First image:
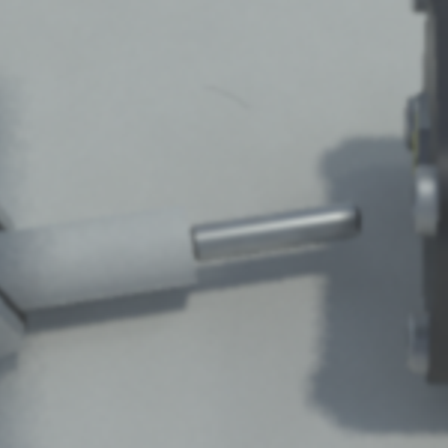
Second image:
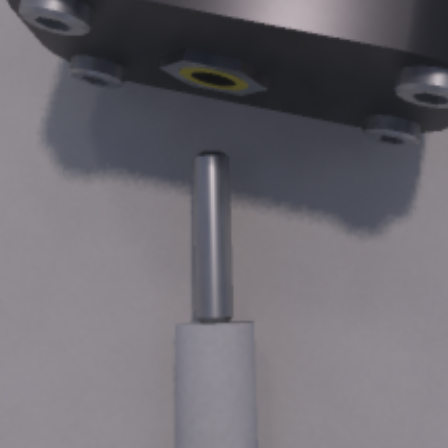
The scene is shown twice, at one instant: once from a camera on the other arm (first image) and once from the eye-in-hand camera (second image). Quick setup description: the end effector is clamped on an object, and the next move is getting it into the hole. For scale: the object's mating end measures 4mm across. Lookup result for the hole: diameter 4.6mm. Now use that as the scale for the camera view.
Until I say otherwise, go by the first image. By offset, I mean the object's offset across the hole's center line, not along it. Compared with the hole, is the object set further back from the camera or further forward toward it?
Further back
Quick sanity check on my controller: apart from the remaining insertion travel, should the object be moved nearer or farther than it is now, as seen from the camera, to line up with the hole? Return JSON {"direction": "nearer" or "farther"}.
{"direction": "nearer"}
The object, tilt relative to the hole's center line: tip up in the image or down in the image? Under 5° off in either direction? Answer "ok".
Up
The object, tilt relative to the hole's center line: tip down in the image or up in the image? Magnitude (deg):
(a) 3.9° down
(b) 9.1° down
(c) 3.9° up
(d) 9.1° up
d
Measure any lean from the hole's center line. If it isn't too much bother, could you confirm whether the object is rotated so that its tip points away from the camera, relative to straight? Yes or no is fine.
Yes
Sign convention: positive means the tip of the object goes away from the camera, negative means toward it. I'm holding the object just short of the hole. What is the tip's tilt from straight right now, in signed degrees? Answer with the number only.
9.8
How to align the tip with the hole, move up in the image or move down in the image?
Up
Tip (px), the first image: (359, 219)
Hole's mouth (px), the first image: (415, 145)
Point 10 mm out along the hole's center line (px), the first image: (317, 143)
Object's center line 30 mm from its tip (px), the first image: (72, 261)
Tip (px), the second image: (211, 152)
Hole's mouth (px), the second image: (213, 79)
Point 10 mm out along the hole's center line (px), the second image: (191, 178)
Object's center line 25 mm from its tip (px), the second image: (216, 393)
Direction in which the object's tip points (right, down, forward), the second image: [-0.03, -0.98, 0.21]
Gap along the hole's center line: 6 mm
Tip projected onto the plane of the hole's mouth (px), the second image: (221, 103)
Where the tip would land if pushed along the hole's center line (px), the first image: (412, 220)
